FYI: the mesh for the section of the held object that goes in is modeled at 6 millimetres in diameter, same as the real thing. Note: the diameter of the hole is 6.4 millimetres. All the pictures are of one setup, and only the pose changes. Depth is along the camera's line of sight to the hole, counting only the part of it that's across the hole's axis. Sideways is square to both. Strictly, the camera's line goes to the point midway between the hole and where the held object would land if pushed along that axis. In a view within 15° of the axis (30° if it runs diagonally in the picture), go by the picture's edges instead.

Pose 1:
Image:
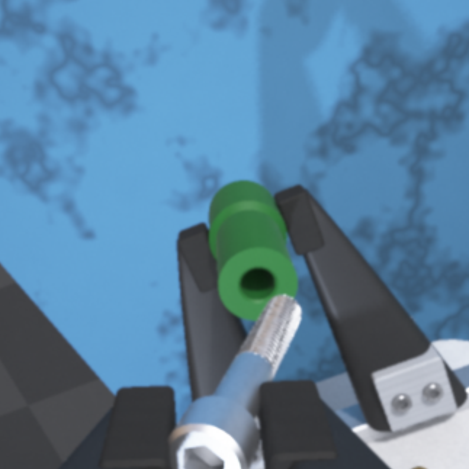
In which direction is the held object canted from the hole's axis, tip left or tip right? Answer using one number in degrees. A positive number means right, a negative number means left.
19
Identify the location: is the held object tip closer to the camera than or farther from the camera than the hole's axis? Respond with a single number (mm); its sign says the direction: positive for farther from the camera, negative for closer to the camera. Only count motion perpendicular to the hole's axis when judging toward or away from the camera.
1
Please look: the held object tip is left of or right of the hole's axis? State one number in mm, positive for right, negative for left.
3
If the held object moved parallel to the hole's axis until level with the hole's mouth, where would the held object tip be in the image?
(277, 287)
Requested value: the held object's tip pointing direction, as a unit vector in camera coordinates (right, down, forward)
[0.31, -0.32, 0.89]

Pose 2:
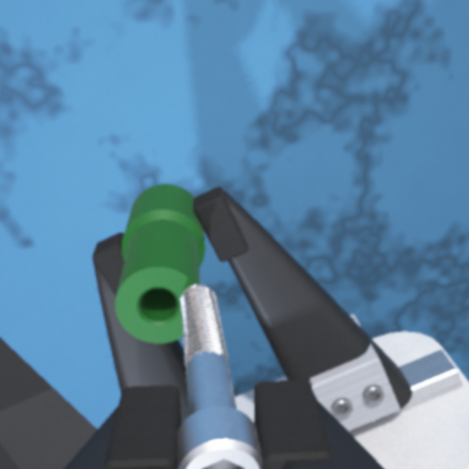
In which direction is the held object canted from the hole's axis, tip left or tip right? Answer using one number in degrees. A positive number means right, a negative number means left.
-2
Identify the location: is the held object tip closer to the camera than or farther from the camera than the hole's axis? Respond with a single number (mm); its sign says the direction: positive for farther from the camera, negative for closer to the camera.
-2
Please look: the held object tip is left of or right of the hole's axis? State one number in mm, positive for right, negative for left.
7
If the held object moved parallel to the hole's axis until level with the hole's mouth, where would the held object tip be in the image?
(198, 296)
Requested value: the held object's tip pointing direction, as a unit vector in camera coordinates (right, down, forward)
[-0.11, -0.40, 0.91]

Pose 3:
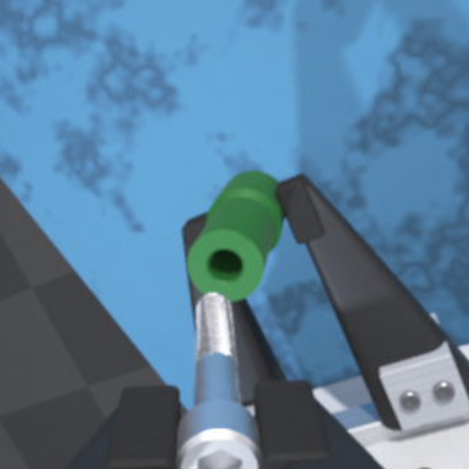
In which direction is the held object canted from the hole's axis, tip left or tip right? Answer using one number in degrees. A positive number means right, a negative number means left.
-11
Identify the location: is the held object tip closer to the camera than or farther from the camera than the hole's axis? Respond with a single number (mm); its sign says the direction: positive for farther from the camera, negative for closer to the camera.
2
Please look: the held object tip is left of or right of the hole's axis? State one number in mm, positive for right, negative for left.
1
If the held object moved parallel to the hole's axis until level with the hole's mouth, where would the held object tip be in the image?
(226, 279)
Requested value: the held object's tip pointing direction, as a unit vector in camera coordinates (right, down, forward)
[-0.04, -0.34, 0.94]

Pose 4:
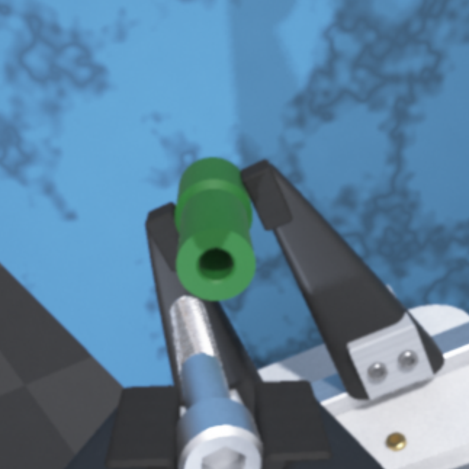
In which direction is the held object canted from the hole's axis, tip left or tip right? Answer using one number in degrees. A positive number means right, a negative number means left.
-7
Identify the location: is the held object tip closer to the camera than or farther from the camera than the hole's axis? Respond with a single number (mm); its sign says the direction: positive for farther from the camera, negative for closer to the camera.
4
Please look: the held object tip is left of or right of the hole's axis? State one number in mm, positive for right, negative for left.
-5
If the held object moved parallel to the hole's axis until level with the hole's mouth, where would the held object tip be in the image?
(189, 284)
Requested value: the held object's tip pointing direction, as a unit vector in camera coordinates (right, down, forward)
[-0.16, -0.32, 0.93]

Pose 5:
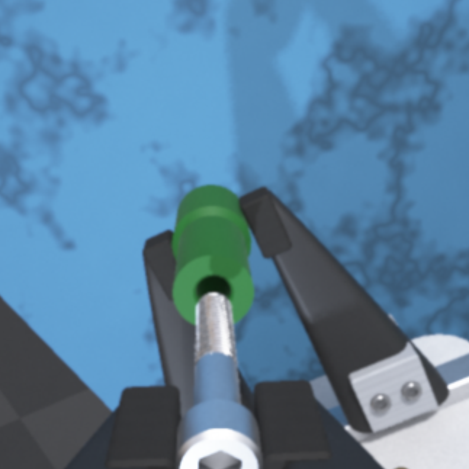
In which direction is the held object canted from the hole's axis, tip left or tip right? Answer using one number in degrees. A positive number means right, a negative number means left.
0
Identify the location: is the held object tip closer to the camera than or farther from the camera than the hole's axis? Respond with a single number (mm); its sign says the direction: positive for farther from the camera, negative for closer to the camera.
0
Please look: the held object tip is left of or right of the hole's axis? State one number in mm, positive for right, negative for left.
0
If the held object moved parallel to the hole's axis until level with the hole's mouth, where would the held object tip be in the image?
(213, 293)
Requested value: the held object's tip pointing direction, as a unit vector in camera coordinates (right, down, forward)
[-0.04, -0.34, 0.94]

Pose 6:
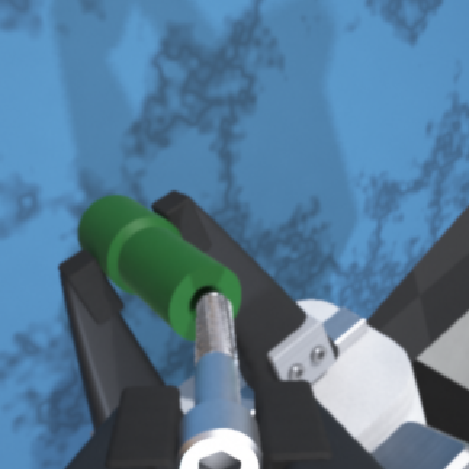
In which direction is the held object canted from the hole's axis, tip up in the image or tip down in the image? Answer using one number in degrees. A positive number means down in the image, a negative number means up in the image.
-20
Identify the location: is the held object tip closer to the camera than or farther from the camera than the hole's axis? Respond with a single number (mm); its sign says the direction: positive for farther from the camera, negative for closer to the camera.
-1
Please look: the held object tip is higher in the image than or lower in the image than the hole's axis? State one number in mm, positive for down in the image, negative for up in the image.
0
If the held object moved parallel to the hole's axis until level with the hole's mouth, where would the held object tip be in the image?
(202, 298)
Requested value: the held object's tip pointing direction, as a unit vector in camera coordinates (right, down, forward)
[-0.04, -0.34, 0.94]

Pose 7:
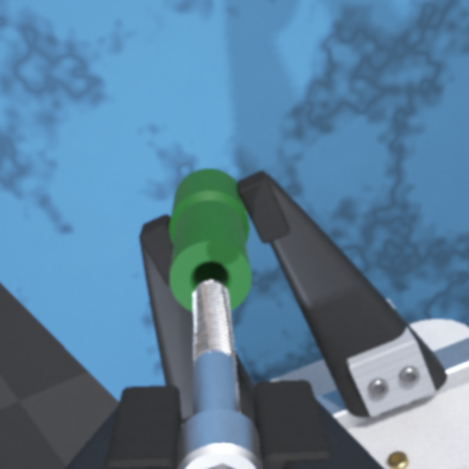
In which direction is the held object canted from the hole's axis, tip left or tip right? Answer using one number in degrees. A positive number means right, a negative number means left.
-1
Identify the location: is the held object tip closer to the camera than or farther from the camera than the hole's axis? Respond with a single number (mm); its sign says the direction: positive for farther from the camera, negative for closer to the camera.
0
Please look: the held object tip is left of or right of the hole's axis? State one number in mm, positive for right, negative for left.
0
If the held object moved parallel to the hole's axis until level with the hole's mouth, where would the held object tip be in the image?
(210, 279)
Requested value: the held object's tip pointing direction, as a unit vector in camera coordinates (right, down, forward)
[-0.05, -0.43, 0.90]

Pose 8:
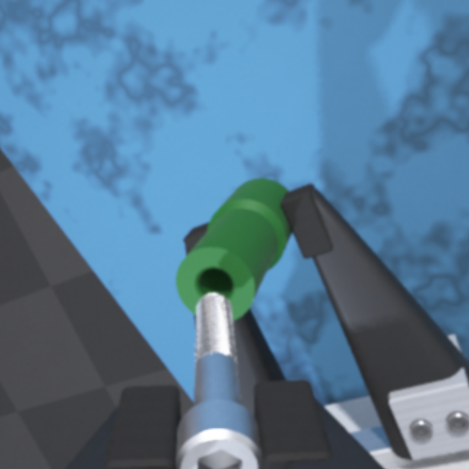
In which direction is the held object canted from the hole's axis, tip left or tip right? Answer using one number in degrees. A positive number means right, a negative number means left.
-16
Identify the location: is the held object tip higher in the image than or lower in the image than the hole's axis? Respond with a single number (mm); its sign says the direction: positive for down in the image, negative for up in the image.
2
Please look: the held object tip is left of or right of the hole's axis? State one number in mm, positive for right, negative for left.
1
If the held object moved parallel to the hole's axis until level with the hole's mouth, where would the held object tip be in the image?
(221, 295)
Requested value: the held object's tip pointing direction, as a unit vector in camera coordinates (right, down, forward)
[-0.04, -0.34, 0.94]
